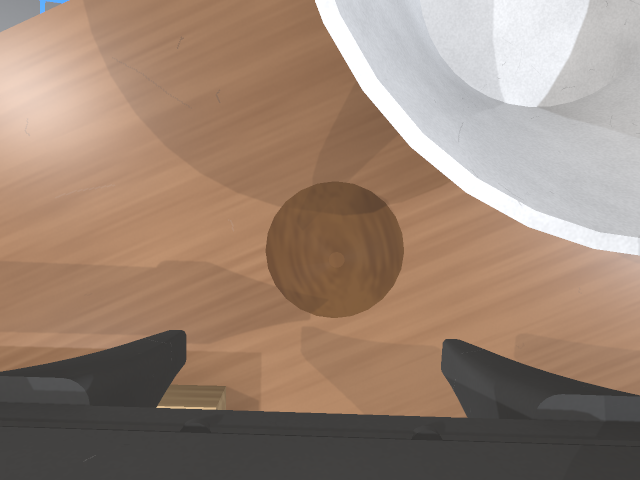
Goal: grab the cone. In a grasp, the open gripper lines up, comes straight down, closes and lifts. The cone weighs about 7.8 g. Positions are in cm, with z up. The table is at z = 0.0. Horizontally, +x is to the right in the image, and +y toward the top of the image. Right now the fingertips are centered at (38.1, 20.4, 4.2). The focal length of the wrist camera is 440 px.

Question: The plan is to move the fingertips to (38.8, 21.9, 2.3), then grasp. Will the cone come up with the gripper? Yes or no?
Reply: No
